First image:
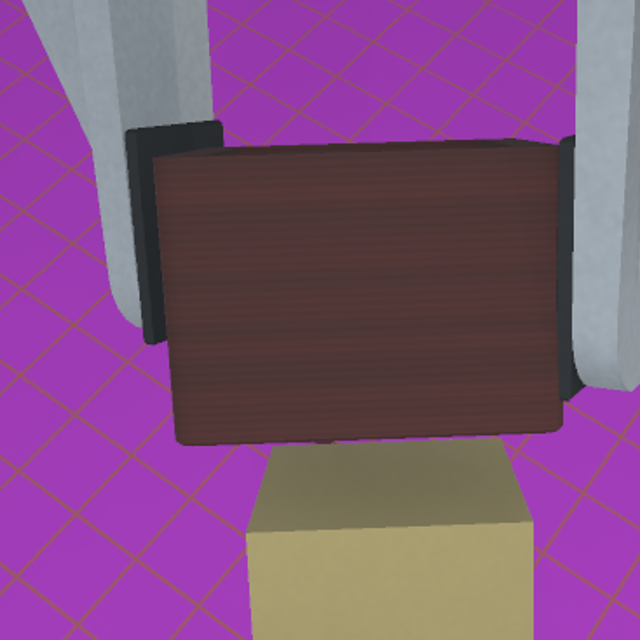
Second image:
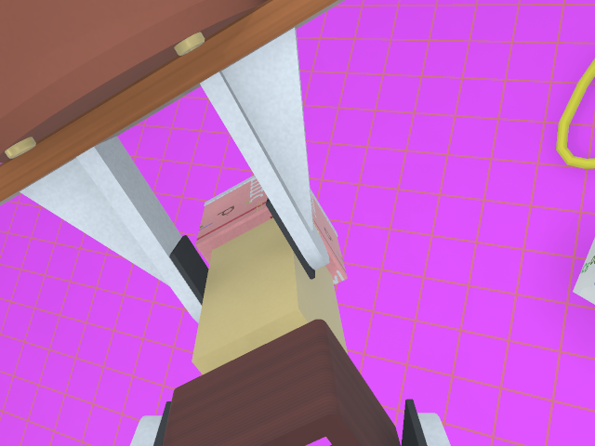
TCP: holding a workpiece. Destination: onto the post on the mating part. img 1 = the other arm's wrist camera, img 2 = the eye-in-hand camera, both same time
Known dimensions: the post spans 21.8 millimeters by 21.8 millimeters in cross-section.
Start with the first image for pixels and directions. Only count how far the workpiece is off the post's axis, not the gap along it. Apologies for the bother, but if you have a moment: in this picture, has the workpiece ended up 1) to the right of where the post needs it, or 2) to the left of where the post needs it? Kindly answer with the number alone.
2
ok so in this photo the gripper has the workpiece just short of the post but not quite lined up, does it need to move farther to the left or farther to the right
farther to the right
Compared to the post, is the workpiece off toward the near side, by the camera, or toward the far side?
Toward the far side, 2 mm.
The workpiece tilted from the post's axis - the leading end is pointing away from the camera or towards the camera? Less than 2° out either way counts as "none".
none
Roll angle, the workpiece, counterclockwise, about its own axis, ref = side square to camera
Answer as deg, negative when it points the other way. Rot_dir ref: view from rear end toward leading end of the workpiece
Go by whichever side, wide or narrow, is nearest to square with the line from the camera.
-1
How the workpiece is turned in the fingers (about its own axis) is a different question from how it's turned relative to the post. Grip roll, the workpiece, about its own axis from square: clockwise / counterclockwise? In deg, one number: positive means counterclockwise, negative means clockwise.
29
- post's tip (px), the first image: [388, 479]
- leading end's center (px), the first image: [370, 391]
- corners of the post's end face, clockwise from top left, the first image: [273, 445], [500, 437], [533, 521], [245, 533]
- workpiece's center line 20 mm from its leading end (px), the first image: [361, 154]
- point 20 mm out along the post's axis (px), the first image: [380, 246]
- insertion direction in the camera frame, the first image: [0.03, 0.98, 0.22]
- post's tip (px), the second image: [275, 377]
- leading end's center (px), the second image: [287, 410]
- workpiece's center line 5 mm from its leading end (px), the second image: [288, 432]
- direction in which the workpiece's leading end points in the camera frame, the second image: [-0.05, -0.43, 0.90]
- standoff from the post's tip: 7 mm
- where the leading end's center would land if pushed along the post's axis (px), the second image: [286, 381]
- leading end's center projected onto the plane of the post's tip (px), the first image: [373, 472]
